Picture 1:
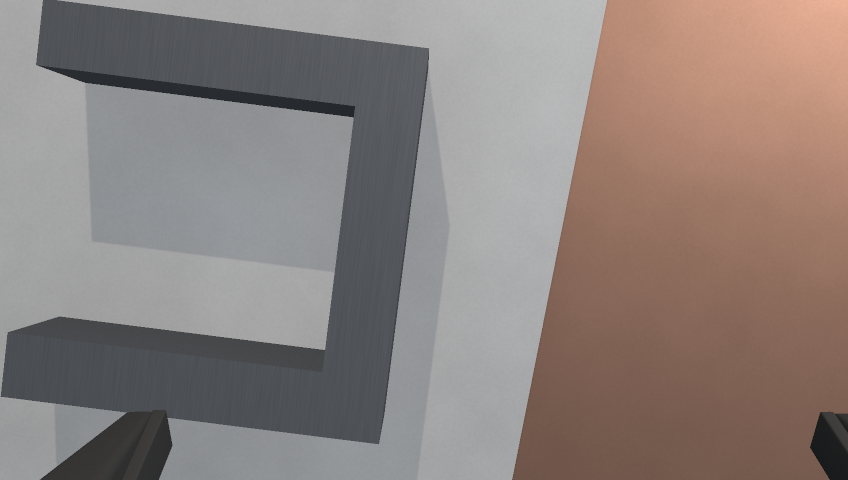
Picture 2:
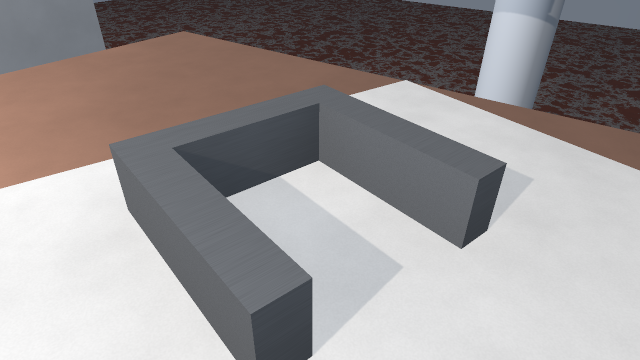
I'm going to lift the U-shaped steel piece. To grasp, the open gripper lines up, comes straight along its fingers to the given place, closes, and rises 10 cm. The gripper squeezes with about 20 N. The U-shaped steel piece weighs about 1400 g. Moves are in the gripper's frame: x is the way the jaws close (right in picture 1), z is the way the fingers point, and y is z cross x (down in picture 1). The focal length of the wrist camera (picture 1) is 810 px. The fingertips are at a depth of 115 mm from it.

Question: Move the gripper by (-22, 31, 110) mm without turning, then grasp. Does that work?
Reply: No

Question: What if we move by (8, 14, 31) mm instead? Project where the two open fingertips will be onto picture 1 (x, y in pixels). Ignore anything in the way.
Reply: (273, 372) and (769, 373)

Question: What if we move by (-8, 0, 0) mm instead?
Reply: (114, 426) and (757, 428)
